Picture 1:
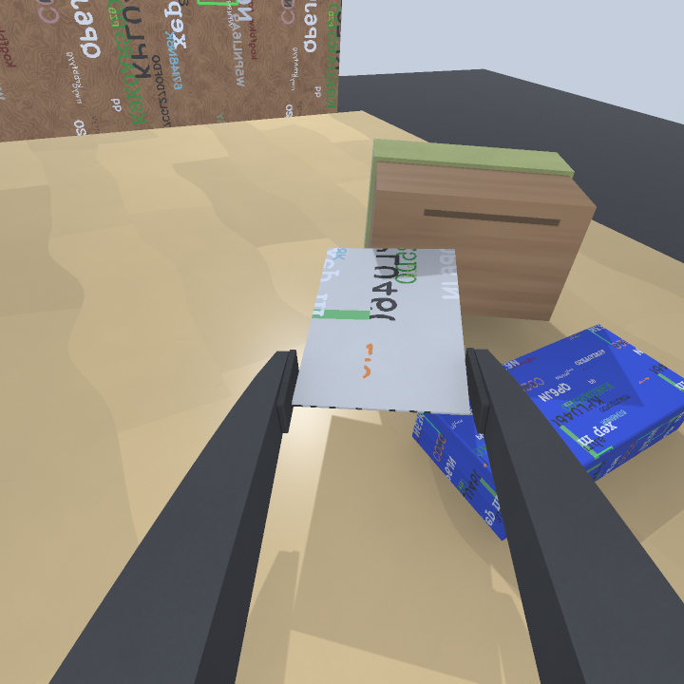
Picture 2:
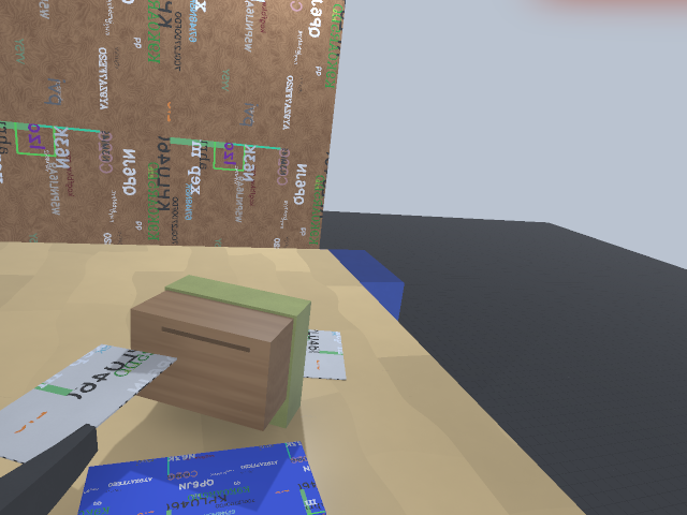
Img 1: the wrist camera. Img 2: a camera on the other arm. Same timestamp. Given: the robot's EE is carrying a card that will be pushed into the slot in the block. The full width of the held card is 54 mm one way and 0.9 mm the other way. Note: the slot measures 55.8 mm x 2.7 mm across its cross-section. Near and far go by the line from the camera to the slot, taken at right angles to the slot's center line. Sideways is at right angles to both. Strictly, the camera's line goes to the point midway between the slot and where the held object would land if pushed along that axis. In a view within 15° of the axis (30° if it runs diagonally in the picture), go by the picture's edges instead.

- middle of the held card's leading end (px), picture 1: x=390, y=249
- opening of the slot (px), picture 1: x=491, y=218
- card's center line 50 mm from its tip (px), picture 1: x=384, y=328
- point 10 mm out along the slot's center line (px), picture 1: x=496, y=228
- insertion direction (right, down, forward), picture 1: [0.06, -0.63, 0.77]
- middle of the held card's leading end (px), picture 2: x=138, y=351
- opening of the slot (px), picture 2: x=204, y=339
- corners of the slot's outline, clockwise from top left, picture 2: x=161, y=326, x=249, y=348, x=249, y=352, x=161, y=331
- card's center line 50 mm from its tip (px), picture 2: x=67, y=403
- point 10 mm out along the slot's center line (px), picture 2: x=194, y=347
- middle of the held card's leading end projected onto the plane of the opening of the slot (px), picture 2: x=142, y=348
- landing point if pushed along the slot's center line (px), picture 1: x=390, y=245

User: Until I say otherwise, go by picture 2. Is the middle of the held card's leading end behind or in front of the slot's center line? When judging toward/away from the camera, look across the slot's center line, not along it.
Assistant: behind

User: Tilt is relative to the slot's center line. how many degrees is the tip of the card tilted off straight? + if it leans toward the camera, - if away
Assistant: +6°

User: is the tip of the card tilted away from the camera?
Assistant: no

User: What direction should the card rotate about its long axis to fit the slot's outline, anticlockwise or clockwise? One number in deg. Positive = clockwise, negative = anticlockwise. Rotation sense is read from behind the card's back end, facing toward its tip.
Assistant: 6

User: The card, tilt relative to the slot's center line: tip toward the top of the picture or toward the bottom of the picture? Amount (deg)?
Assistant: up, 3 degrees

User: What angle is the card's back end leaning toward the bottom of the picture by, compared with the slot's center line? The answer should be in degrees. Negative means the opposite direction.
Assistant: 3
